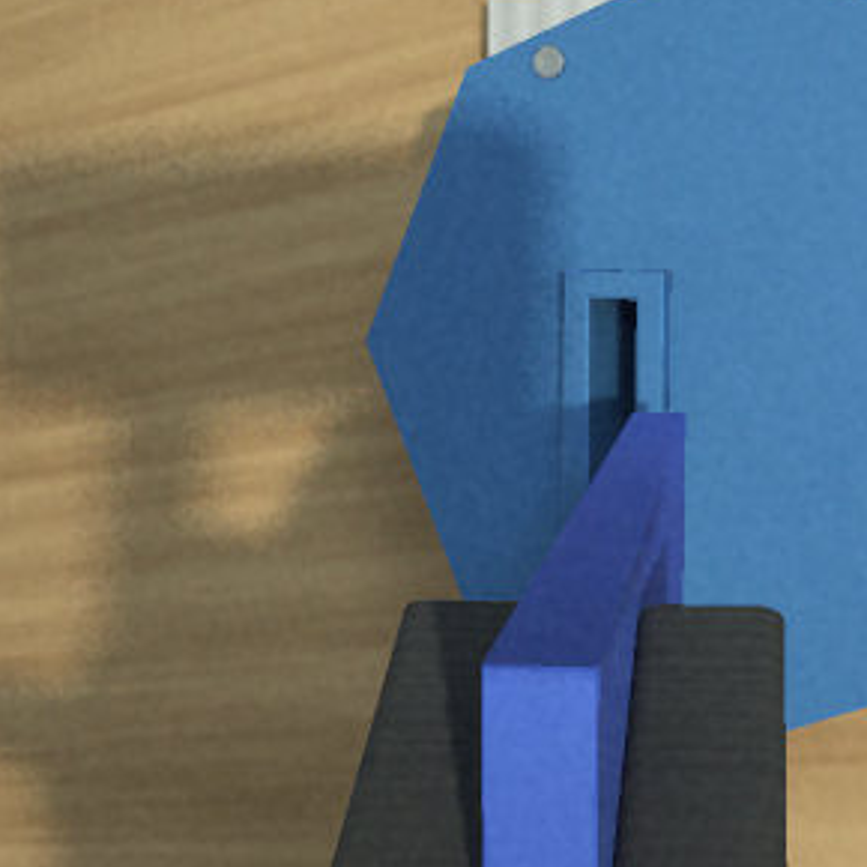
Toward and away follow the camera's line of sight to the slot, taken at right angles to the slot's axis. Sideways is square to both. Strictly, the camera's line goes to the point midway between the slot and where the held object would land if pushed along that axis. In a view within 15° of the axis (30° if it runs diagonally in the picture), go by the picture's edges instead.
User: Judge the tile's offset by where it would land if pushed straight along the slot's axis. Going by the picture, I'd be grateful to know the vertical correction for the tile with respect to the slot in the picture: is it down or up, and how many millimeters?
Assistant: Up, 16.9 mm
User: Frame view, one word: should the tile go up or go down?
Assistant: up
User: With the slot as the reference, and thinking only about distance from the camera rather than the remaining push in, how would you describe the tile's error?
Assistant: Closer to the camera than the target
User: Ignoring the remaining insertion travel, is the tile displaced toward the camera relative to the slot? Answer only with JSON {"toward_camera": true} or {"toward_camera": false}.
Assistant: {"toward_camera": true}
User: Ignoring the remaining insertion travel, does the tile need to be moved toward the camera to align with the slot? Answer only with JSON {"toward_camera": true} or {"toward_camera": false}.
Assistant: {"toward_camera": false}
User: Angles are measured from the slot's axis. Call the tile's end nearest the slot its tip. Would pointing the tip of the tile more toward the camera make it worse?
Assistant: No
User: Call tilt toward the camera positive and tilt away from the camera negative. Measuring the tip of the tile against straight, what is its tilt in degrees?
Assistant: -12°
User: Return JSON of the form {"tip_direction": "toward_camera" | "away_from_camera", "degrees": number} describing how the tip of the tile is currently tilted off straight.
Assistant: {"tip_direction": "away_from_camera", "degrees": 12}
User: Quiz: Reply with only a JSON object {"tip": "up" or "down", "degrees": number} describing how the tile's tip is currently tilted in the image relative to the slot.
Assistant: {"tip": "up", "degrees": 7}
